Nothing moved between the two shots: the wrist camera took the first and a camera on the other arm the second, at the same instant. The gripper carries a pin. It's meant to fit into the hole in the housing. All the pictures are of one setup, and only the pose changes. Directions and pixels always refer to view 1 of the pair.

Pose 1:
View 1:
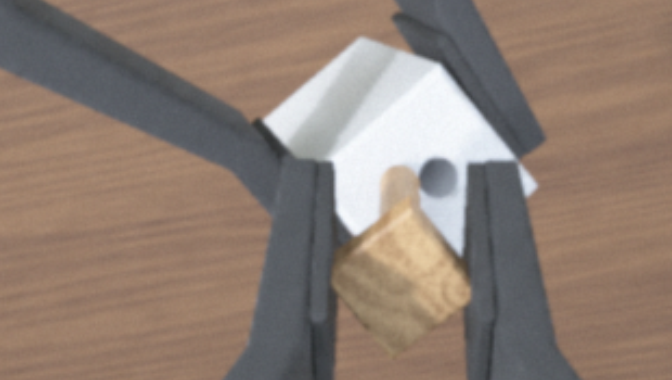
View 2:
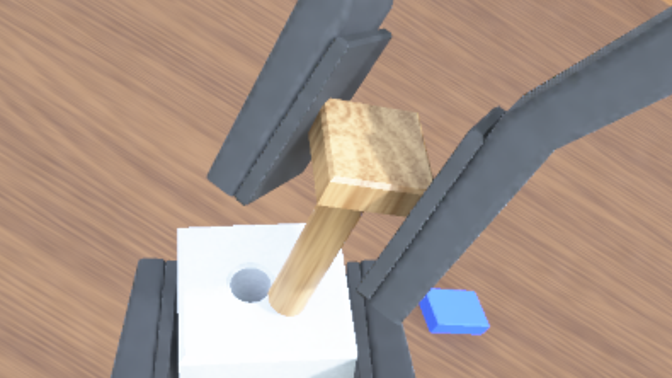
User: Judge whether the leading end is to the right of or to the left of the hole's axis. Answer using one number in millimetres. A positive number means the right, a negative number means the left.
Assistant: -6.1
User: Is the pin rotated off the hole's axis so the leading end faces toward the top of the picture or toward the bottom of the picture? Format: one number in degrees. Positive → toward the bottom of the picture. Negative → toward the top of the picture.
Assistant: -8
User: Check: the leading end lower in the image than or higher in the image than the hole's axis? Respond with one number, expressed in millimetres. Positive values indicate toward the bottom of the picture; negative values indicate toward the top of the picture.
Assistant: 0.3
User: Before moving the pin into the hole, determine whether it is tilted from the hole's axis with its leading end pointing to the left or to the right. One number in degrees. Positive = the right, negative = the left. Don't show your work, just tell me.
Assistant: 13
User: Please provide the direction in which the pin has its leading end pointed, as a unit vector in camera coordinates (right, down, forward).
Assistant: [0.02, -0.17, 0.99]

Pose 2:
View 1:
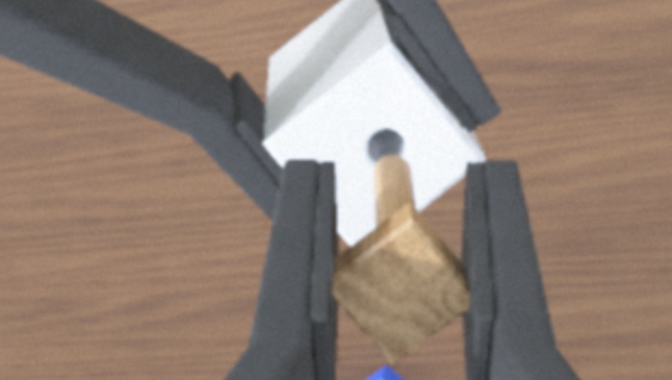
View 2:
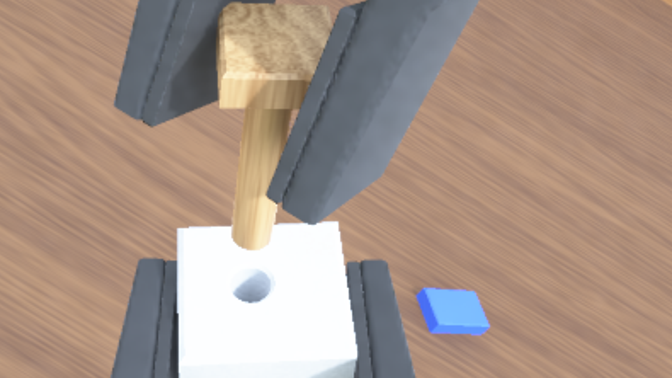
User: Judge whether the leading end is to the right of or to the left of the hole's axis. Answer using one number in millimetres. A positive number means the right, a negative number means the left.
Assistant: -0.1
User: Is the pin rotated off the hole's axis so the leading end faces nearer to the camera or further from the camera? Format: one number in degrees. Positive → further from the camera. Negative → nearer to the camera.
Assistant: -3
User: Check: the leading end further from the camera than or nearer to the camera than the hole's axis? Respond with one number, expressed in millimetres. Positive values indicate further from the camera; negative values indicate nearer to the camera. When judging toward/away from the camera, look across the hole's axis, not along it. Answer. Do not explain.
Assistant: -0.1
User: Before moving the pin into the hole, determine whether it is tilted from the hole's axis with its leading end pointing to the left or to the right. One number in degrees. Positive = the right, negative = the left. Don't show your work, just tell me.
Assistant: 3
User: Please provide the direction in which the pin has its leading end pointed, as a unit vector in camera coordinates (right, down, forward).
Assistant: [-0.01, -0.24, 0.97]

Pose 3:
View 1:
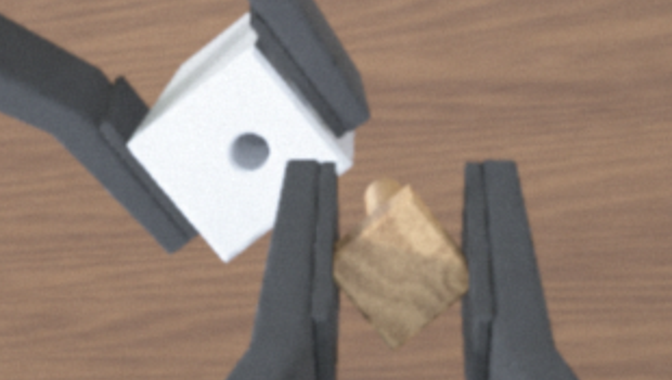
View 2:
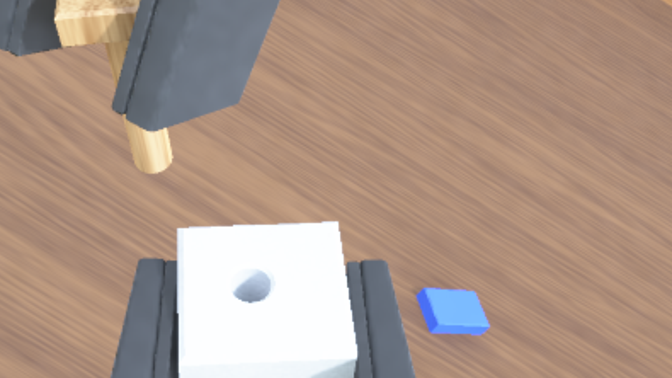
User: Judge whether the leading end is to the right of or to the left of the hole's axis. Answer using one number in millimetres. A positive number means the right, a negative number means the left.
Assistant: 20.3
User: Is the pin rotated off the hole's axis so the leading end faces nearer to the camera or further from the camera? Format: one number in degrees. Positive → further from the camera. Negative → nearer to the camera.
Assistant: 5
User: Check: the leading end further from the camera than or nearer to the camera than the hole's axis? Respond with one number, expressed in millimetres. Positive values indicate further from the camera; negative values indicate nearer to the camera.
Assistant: 0.3
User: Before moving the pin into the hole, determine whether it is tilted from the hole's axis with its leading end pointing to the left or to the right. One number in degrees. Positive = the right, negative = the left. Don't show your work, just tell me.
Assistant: -2
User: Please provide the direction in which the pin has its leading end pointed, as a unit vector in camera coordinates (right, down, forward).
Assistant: [-0.04, -0.07, 1.00]
